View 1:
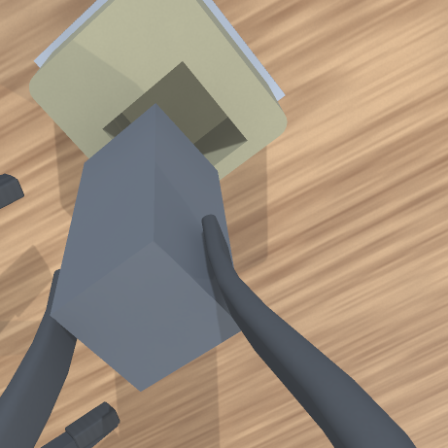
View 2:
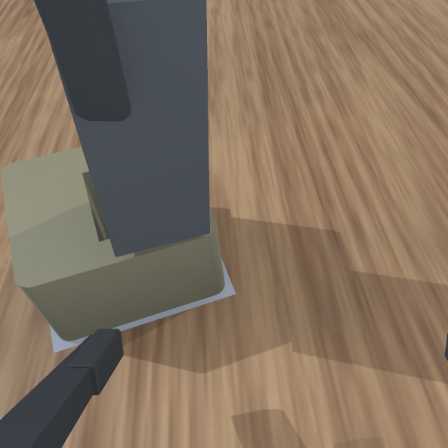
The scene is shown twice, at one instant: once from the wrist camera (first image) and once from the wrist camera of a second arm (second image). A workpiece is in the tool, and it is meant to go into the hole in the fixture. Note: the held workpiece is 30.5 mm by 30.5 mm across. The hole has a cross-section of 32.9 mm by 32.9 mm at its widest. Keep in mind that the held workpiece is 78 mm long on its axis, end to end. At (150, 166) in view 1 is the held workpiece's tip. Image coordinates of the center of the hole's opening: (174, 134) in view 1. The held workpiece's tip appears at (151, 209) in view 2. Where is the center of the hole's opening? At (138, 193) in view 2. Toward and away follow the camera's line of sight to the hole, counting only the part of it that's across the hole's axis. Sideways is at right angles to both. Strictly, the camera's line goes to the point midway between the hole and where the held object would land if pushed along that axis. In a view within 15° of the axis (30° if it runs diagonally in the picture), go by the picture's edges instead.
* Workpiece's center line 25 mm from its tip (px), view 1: (149, 204)
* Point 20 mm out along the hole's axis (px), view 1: (175, 155)
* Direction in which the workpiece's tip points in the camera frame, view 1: [0.07, -0.54, 0.84]
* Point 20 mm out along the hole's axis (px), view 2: (124, 150)
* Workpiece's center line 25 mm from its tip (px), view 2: (142, 154)
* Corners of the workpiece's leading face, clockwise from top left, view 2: (94, 186), (183, 167), (210, 233), (115, 257)
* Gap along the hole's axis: 3.4 mm
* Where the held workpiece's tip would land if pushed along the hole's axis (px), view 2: (153, 216)
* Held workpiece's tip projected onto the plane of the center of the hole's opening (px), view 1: (151, 163)
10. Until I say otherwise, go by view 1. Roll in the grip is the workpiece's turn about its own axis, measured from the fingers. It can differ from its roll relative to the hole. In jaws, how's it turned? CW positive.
-19°
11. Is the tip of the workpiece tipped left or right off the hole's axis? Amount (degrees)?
1 degree left
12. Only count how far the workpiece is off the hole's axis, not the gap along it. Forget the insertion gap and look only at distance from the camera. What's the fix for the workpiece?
Move it toward the camera.
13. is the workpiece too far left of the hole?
yes
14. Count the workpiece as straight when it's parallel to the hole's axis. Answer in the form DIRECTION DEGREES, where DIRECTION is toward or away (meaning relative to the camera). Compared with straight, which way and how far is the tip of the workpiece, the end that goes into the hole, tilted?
toward 5
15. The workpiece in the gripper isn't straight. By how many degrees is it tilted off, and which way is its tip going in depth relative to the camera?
5°, tip toward the camera
